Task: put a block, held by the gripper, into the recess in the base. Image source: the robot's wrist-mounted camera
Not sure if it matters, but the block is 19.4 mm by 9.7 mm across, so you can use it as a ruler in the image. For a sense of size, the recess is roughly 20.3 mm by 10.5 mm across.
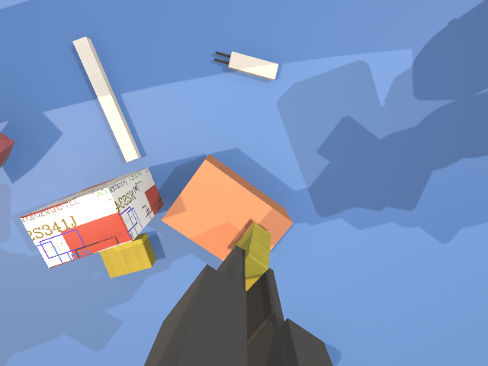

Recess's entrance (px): (246, 239)
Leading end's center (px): (250, 241)
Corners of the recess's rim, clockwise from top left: (250, 219), (266, 230), (243, 258), (228, 247)
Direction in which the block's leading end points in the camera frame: [0.13, -0.32, 0.94]
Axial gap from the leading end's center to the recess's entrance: 13.8 mm
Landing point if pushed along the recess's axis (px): (249, 230)
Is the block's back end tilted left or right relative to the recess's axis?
Left
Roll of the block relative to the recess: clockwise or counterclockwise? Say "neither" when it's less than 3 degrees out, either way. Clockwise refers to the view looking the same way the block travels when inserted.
neither
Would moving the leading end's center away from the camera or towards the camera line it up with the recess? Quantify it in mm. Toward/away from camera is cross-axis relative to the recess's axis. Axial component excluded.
4.8 mm away
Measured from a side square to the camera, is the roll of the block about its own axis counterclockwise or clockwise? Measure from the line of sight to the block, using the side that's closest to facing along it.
Clockwise
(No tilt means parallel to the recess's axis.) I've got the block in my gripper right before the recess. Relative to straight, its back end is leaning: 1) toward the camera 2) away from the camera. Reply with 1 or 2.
2
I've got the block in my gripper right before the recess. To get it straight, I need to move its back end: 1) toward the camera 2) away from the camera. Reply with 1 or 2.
1
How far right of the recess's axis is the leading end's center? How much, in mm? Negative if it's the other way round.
1.9
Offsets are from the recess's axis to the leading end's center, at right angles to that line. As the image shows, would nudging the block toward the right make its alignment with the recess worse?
Yes
